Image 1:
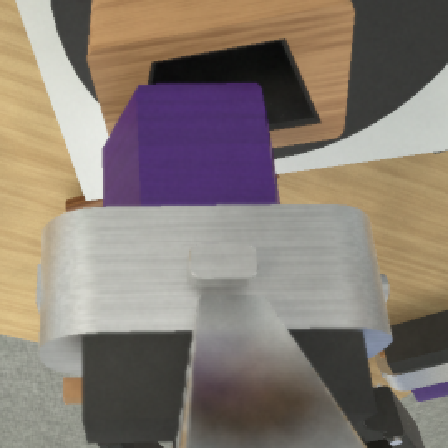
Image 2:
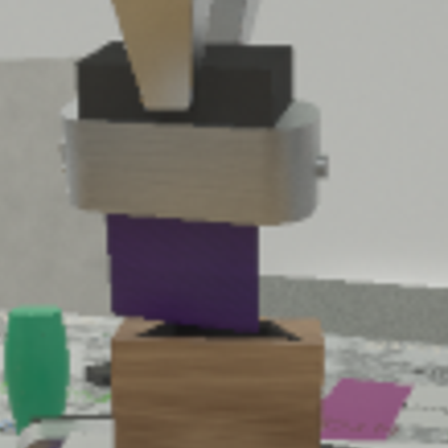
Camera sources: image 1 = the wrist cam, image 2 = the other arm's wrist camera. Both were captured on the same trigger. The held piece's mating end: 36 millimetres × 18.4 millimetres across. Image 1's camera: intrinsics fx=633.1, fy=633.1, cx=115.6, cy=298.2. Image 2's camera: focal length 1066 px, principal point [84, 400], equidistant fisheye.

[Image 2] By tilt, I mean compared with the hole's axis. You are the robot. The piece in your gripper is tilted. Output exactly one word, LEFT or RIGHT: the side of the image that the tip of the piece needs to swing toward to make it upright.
LEFT
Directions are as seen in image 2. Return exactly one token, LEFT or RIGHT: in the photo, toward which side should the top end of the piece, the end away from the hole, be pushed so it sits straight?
RIGHT
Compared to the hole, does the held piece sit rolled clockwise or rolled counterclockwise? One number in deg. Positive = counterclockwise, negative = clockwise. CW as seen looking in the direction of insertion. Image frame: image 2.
-13
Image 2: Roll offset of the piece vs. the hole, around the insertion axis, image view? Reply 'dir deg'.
cw 13
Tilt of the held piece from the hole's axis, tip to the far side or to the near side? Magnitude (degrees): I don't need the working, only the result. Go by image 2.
far side, 15°
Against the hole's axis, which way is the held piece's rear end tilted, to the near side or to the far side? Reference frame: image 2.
near side
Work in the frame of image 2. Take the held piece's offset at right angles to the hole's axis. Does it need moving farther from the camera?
No.
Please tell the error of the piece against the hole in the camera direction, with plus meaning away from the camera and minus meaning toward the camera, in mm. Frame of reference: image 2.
+1 mm
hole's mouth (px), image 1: [221, 97]
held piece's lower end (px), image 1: [192, 113]
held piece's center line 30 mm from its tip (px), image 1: [203, 250]
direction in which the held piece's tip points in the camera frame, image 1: [-0.02, -0.93, 0.36]
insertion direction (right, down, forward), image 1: [0.02, -0.81, 0.59]
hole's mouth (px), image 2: [220, 328]
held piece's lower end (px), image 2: [195, 308]
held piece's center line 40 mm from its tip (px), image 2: [190, 149]
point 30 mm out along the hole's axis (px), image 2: [221, 204]
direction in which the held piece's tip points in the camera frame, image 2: [0.07, 0.86, 0.51]
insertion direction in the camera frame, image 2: [0.02, 0.96, 0.27]
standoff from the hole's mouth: 5 mm
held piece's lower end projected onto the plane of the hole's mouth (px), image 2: [195, 327]
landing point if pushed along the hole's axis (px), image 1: [191, 98]
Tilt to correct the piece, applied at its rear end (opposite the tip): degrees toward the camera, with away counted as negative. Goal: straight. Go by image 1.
15°
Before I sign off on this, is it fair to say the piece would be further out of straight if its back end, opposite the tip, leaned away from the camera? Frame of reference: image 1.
Yes
